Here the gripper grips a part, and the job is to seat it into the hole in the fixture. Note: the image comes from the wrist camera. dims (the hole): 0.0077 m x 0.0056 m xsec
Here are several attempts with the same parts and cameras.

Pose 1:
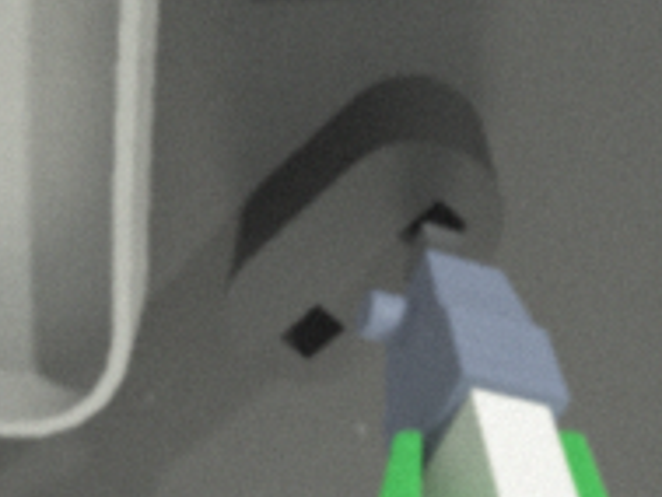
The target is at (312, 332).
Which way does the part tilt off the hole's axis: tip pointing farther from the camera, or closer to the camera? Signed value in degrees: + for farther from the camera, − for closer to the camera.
-5
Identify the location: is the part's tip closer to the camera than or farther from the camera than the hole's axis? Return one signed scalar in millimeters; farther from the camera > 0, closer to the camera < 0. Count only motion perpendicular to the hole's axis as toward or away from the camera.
-14.2
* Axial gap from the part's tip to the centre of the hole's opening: 2.5 mm

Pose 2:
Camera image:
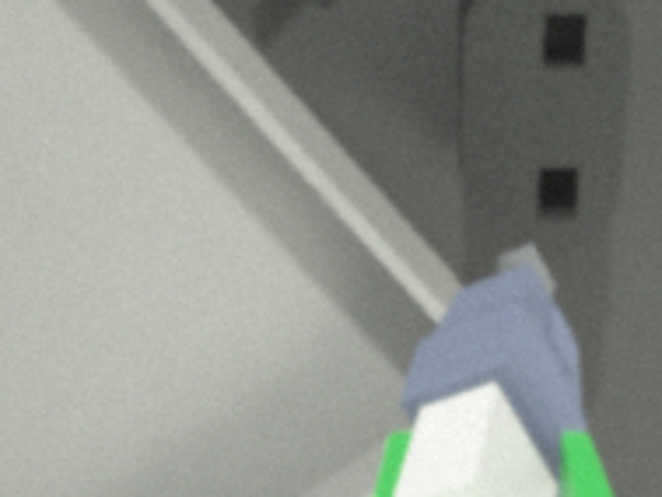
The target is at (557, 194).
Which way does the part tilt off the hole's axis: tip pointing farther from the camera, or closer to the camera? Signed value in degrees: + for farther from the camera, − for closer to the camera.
-2
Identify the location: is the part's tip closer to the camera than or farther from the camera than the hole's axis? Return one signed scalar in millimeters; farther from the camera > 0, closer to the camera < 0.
+3.0
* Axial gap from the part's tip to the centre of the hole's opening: 15.8 mm

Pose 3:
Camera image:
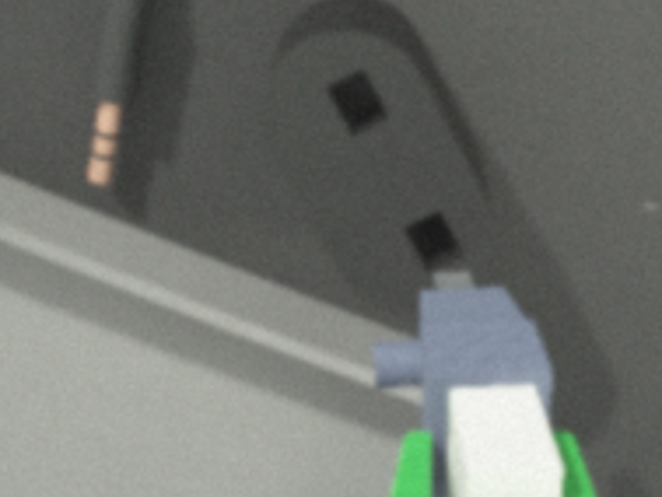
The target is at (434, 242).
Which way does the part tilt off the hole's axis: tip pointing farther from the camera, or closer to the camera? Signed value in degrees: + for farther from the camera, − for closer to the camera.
+1
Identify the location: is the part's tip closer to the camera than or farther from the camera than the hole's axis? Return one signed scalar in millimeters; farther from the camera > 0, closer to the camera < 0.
+4.0
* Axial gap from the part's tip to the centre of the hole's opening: 8.6 mm

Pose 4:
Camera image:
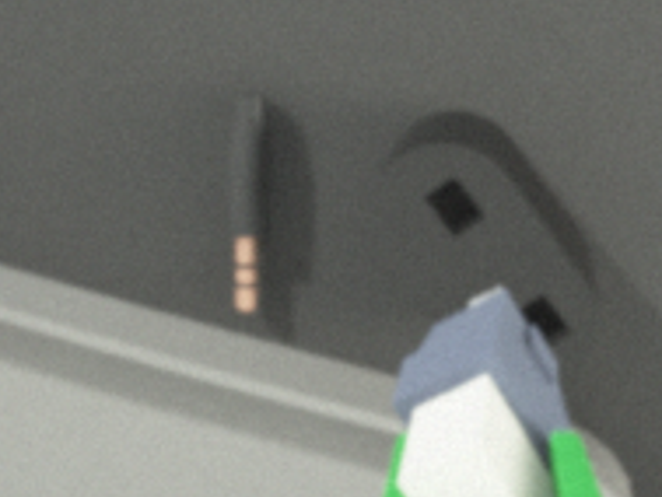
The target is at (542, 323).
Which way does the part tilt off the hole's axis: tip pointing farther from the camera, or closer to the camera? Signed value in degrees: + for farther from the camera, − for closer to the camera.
0
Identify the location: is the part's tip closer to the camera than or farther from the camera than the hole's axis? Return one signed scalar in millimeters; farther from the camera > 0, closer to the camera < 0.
-8.8
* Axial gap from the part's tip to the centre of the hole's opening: 19.0 mm

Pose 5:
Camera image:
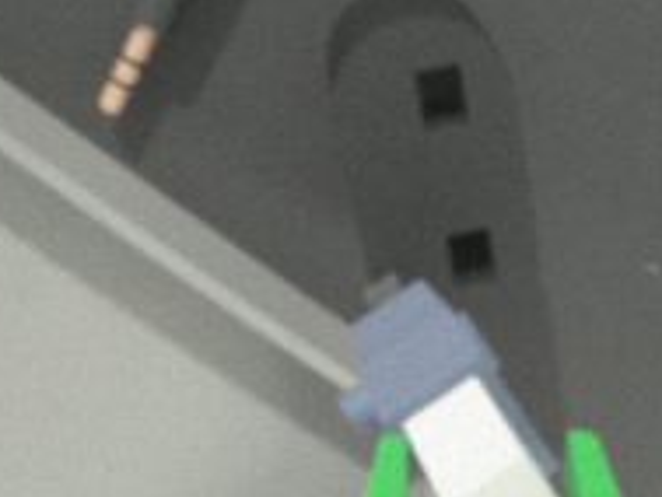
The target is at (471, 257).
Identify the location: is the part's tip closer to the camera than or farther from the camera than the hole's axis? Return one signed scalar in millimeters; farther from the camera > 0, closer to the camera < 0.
+2.7
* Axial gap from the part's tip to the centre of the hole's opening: 0.6 mm

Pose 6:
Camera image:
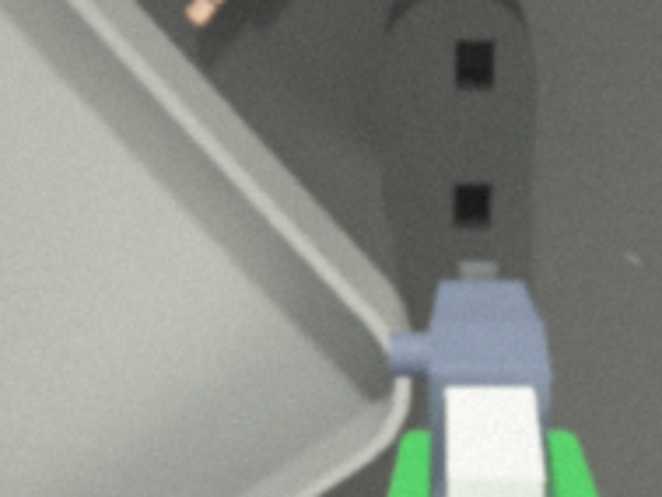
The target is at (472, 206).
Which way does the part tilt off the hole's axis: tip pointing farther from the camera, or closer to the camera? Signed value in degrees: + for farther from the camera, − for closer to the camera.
0
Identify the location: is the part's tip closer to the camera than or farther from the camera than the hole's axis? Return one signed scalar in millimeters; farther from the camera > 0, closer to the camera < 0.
0.0
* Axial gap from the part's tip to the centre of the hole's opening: 26.5 mm

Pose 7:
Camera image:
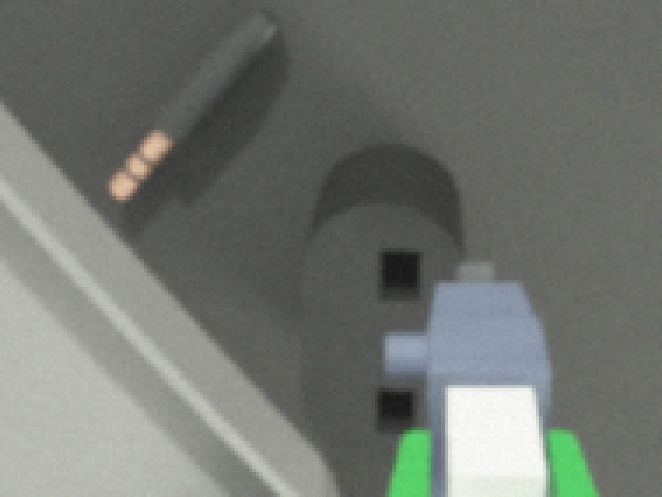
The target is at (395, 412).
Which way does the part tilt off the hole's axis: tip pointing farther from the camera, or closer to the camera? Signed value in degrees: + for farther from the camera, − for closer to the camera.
+1
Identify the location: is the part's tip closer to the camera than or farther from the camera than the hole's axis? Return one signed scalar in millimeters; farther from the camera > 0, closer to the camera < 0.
-24.3
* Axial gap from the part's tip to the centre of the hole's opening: 7.4 mm
